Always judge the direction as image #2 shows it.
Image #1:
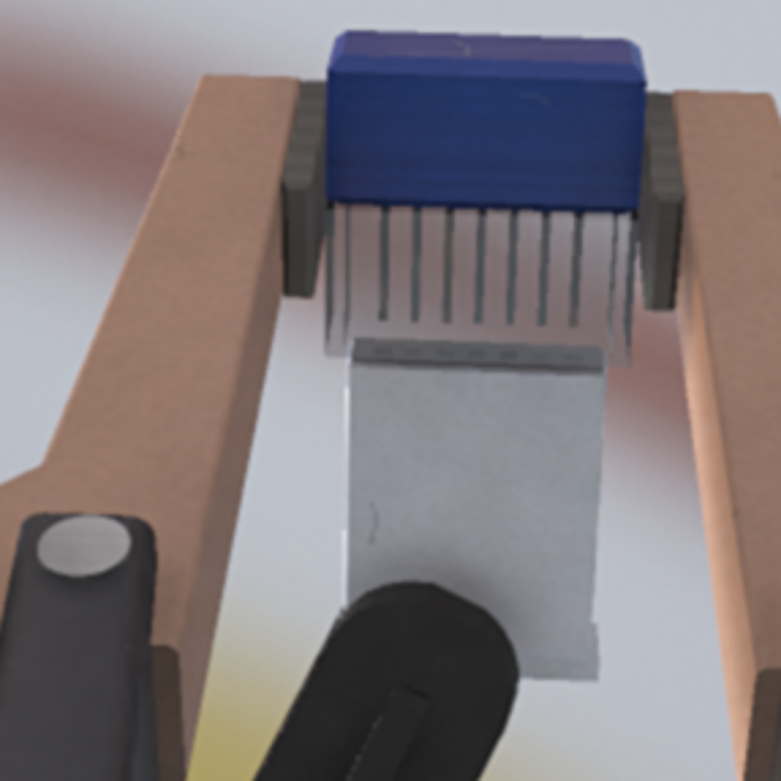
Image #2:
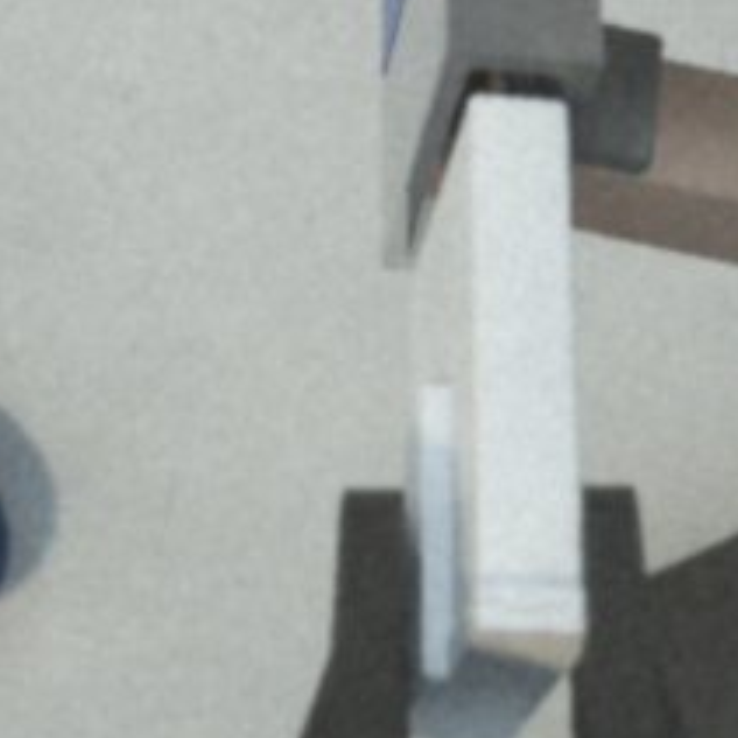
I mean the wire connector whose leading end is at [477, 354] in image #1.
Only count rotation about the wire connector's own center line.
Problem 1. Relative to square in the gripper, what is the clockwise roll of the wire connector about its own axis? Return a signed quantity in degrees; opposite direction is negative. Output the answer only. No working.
11
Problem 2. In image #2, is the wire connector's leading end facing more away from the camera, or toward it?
away
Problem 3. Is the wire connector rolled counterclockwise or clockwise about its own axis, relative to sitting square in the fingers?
clockwise
